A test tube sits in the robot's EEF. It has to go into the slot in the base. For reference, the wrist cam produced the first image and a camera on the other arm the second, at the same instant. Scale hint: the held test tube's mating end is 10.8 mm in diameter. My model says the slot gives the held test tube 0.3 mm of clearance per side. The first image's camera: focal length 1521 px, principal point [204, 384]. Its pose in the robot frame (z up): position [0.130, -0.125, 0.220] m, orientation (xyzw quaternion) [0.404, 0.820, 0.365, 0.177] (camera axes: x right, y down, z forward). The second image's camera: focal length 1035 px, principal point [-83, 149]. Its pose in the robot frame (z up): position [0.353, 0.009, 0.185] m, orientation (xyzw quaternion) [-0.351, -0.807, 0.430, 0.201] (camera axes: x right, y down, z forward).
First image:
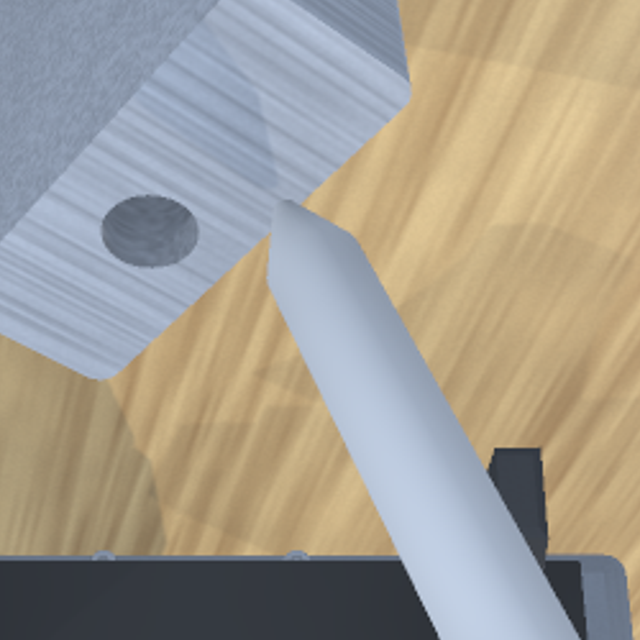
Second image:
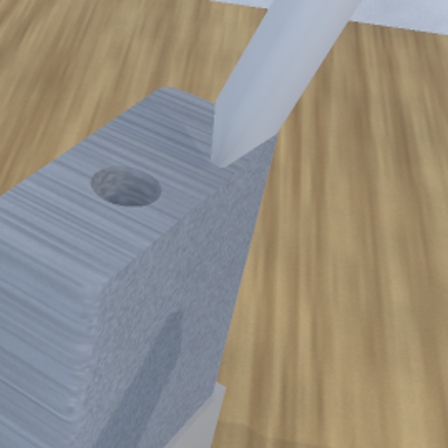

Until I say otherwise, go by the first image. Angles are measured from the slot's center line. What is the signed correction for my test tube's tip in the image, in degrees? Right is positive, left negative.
17°
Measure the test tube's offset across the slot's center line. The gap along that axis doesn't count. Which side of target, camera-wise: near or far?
Near.
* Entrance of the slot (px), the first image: [150, 232]
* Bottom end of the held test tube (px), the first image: [284, 209]
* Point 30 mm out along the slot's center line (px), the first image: [144, 429]
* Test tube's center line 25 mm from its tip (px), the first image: [365, 364]
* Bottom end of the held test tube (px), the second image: [218, 162]
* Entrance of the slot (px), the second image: [126, 186]
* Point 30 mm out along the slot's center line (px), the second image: [153, 19]
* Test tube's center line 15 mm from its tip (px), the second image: [263, 88]
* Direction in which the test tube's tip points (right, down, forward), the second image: [-0.31, 0.78, 0.54]
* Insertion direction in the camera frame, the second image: [-0.02, 0.84, 0.55]
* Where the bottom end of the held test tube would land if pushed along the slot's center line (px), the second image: [215, 173]
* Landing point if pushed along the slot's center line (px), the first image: [283, 196]
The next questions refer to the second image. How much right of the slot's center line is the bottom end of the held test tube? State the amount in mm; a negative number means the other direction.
14
